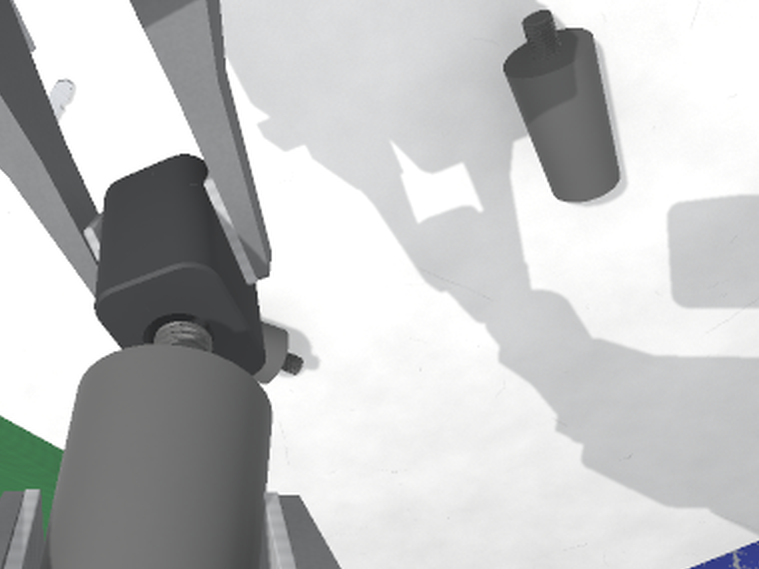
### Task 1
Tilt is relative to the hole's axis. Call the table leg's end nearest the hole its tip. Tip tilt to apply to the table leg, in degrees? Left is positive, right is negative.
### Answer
+8°
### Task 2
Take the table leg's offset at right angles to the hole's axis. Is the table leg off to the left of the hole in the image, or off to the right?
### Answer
It's off to the right.
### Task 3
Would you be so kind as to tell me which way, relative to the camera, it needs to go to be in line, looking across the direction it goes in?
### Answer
Away from the camera
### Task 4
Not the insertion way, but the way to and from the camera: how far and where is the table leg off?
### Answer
3.6 mm too close to the camera
